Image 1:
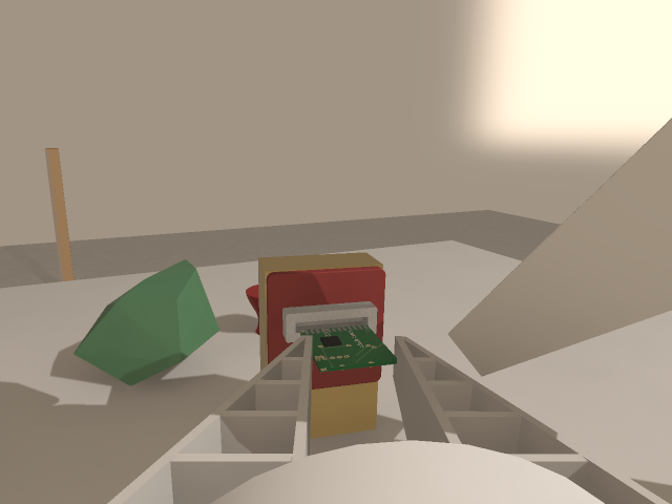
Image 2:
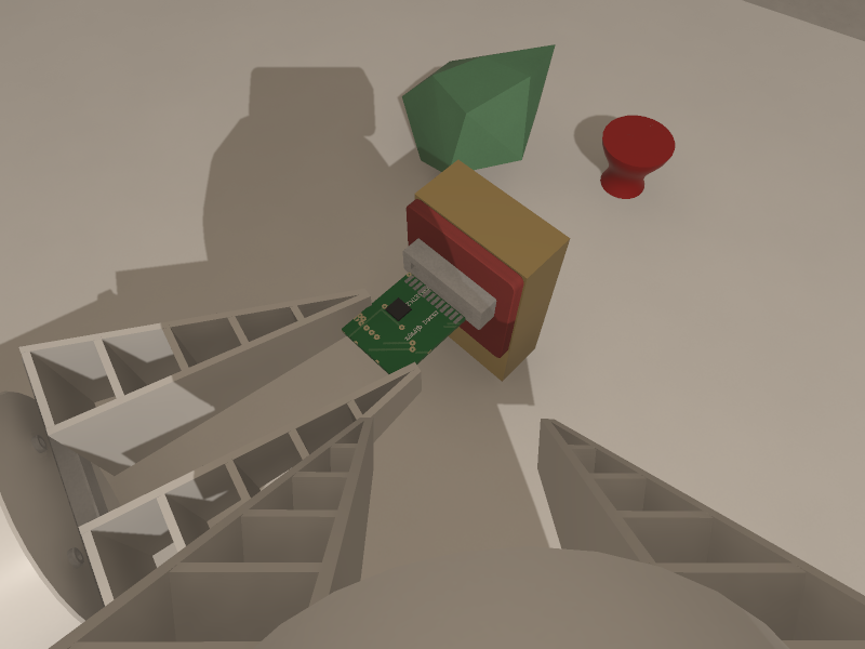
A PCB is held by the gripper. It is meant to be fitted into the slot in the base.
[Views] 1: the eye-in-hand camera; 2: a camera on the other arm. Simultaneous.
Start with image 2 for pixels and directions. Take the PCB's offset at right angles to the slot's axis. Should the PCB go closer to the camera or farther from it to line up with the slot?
Closer
